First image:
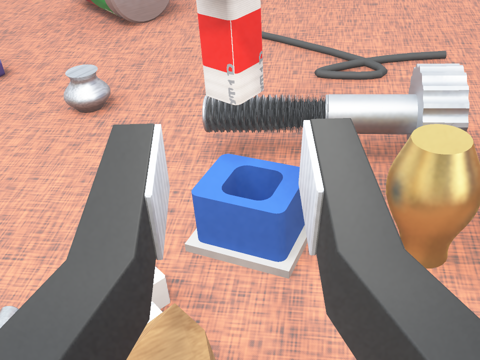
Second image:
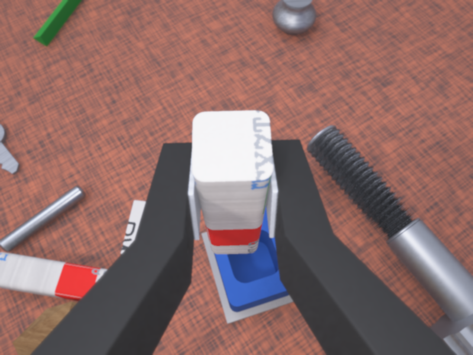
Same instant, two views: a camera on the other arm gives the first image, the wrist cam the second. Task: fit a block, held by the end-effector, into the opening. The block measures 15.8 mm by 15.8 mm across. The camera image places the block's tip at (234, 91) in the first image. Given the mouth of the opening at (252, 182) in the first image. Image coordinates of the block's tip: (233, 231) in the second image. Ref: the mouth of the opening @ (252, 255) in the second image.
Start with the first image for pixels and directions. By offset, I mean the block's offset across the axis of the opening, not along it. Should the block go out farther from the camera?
Yes
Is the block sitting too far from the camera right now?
No
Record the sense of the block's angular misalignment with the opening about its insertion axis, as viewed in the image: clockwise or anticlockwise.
clockwise
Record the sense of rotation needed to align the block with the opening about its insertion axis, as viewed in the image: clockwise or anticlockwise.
anticlockwise
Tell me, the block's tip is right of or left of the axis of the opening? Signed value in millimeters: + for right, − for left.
-4
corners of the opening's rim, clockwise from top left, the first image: (239, 163), (286, 172), (267, 202), (217, 191)
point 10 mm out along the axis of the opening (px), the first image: (251, 161)
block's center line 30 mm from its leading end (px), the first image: (228, 5)
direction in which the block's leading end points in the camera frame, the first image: [0.06, 0.81, 0.58]
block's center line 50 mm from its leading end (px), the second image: (232, 168)
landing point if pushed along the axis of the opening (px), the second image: (234, 259)
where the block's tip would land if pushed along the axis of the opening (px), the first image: (242, 193)
